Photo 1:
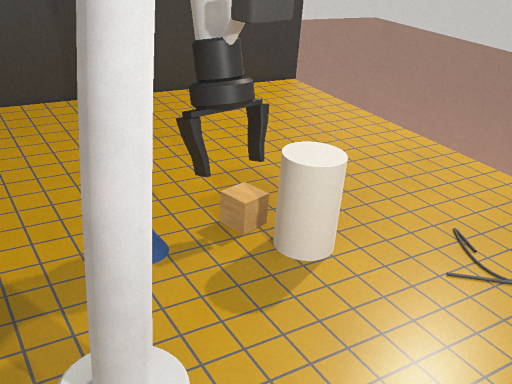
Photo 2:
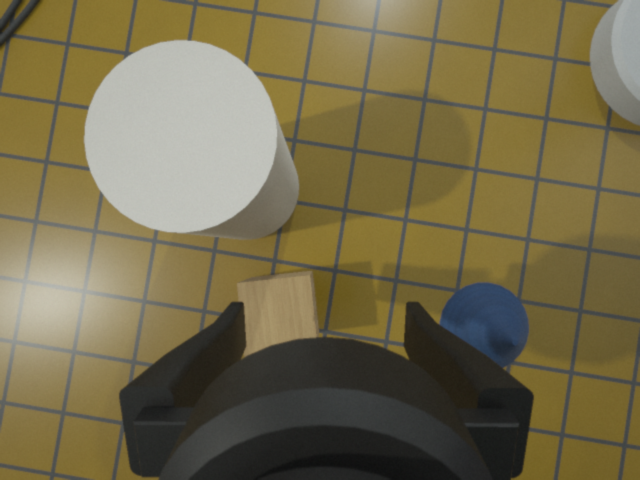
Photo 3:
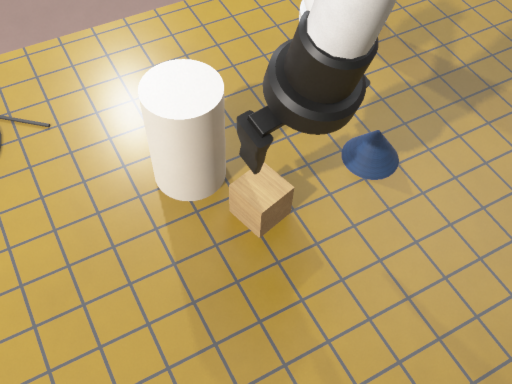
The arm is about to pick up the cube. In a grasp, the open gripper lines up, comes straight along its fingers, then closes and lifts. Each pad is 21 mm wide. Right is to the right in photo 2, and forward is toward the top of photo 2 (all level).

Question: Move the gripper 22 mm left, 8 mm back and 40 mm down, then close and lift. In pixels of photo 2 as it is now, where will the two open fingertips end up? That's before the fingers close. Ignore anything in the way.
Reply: (220, 324) and (346, 324)

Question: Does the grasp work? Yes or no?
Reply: Yes

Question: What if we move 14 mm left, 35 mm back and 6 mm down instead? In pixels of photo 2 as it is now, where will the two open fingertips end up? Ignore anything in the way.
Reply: (216, 405) and (370, 405)
